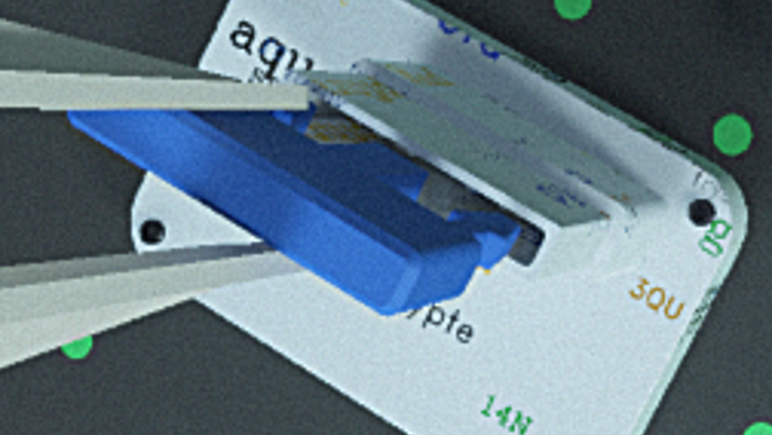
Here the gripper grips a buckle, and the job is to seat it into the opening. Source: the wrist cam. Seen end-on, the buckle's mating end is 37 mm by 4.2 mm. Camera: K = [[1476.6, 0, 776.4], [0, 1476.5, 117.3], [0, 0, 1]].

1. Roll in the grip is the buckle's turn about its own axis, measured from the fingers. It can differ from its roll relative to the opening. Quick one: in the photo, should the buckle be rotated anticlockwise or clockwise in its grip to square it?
It should be rotated anticlockwise in its grip.

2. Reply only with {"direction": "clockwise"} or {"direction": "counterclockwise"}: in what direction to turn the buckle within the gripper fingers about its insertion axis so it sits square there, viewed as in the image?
{"direction": "counterclockwise"}
